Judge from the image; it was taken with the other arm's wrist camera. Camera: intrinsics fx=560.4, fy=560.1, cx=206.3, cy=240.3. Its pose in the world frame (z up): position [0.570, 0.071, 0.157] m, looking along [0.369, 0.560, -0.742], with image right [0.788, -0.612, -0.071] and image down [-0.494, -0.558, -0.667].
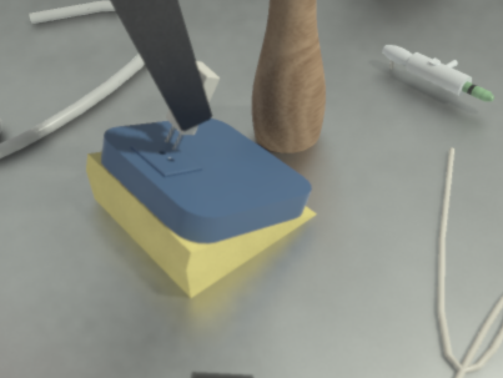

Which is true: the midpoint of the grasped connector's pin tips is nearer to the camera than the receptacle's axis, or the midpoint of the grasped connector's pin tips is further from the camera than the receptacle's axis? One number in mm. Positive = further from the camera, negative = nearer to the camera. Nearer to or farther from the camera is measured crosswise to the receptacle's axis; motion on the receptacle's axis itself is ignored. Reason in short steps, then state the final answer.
Leading end at (171, 145), receptacle at (166, 156)
Gap along the axis ≈ 0.7 mm
Pushed straight in, it lands at (171, 147)
Its miss has a component of 9.7 px further from the camera
Scale that way ≈ 1.21 px/mm
Offset = 9.7 / 1.21 = 8.0 mm
Answer: 8.0
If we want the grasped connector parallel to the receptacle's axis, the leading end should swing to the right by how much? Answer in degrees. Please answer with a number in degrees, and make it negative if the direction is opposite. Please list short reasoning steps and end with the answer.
Leading end at (171, 145)
30 mm back along its center line: (202, 73)
If it were straight, that would be at (187, 67)
The difference has a component of 16.5 px to the right
At about 2.9 px/mm, that's 16.5 / 2.9 = 5.7 mm
Its tail end leans asin(5.7 / 30) = 11° that way, so its leading end points to the left
Answer: 11
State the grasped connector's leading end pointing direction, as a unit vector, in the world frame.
[-0.48, 0.12, -0.87]
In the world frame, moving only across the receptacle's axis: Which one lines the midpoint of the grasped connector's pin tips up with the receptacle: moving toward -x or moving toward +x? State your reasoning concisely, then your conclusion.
Move to the right ≈ -1.0 mm, along [0.71, -0.65, -0.27]
Move further from the camera ≈ -8.1 mm, along [0.61, 0.76, -0.23]
x: -1.0 × 0.71 + -8.1 × 0.61 = -5.7 mm
Answer: -x
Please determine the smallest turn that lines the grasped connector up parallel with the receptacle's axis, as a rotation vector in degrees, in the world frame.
[-7, -8, 3]
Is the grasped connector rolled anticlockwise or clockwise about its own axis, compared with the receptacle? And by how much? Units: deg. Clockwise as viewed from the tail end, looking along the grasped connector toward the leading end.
Hard to tell from this view: probably between 15° clockwise and 16° anticlockwise. I'd look again from closer, or from another side.
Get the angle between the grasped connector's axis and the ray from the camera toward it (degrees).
65
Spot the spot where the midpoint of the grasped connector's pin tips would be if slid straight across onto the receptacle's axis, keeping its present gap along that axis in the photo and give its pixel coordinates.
(166, 154)
